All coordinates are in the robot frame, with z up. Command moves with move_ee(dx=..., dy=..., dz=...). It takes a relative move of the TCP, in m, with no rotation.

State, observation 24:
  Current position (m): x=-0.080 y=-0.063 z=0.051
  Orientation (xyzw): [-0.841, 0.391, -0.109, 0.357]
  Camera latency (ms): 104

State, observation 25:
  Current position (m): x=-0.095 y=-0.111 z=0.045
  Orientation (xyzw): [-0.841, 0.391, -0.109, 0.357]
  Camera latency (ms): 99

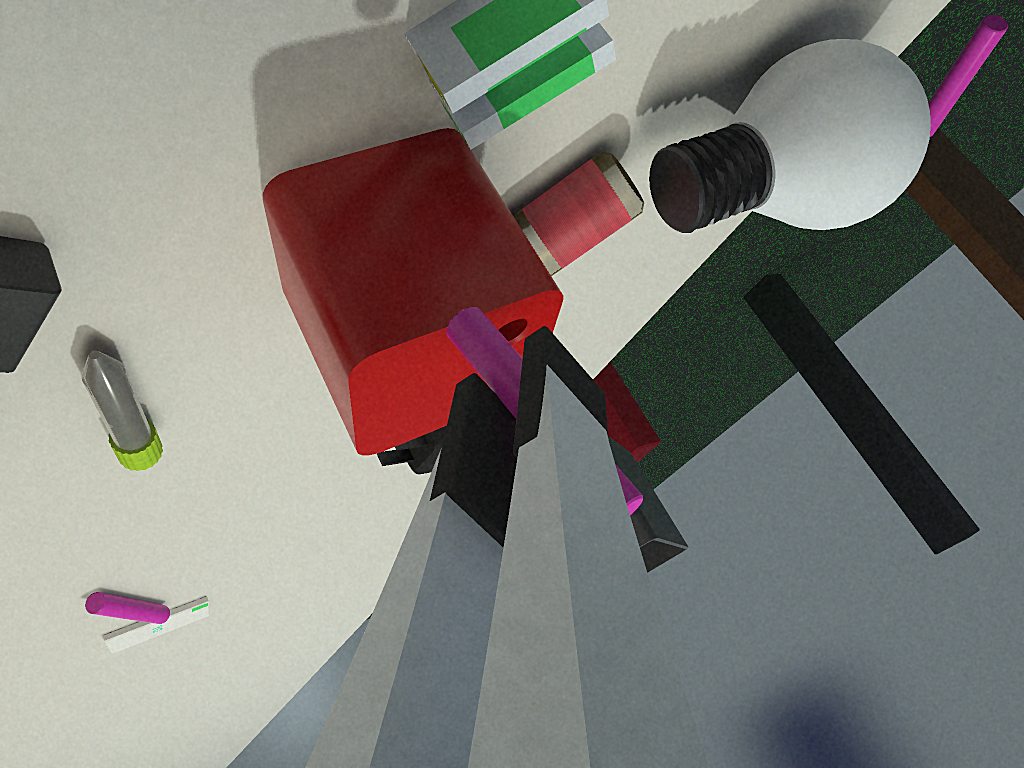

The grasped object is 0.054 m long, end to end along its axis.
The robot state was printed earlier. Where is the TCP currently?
x=-0.095 y=-0.111 z=0.045
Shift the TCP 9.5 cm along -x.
move_ee(dx=-0.095, dy=0.000, dz=0.000)
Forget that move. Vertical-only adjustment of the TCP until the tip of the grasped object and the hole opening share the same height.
move_ee(dx=0.000, dy=0.000, dz=-0.002)
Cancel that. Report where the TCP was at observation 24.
x=-0.080 y=-0.063 z=0.051
